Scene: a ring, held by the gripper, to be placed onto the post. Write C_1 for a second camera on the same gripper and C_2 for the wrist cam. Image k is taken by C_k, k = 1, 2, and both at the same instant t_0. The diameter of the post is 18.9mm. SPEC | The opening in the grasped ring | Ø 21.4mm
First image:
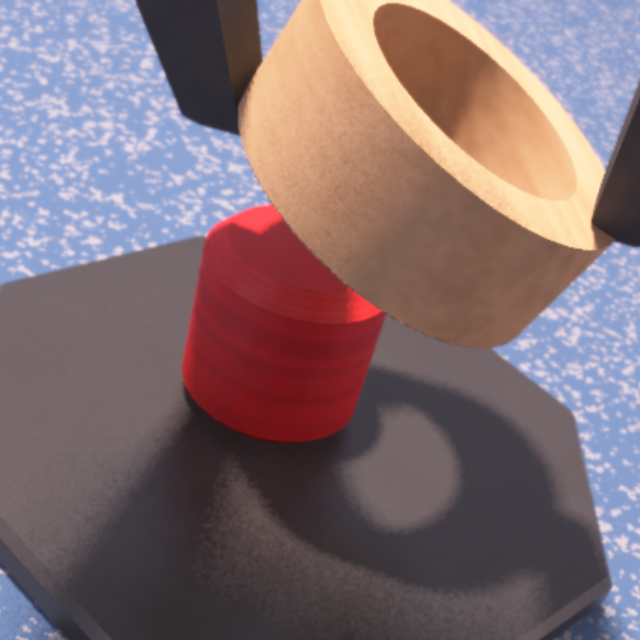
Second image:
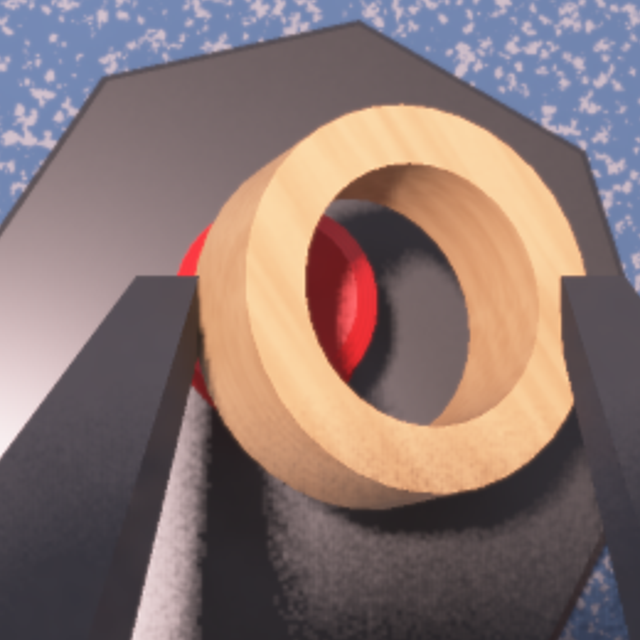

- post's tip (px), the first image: (305, 246)
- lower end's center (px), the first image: (390, 210)
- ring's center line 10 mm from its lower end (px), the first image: (463, 120)
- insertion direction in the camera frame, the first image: [-0.25, 0.66, 0.70]
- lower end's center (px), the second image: (361, 320)
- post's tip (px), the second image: (276, 297)
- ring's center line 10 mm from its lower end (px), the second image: (414, 296)
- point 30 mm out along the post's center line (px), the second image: (292, 221)
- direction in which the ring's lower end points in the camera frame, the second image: [-0.44, 0.37, 0.82]
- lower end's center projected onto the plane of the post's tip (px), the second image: (353, 336)
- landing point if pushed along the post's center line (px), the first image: (365, 290)
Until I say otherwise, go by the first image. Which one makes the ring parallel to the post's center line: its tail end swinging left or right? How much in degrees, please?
left, 20.6°
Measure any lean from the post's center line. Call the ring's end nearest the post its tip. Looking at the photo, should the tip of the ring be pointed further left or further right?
It should be pointed further right.
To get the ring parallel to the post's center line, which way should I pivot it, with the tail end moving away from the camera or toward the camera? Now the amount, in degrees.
away, 1.0°
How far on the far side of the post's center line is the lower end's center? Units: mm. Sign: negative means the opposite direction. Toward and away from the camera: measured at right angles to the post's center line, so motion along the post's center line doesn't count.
-4.3
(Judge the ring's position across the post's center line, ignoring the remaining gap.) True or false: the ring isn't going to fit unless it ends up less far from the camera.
False
